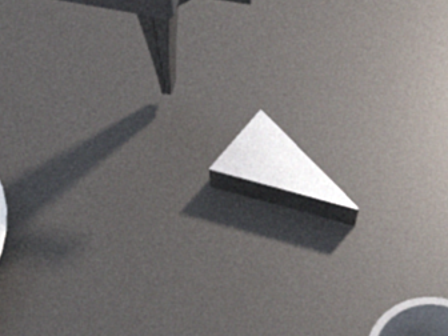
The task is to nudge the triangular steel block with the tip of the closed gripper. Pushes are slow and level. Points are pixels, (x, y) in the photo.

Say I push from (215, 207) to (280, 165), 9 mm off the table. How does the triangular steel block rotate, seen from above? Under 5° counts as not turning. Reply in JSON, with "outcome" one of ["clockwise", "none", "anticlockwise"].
{"outcome": "clockwise"}
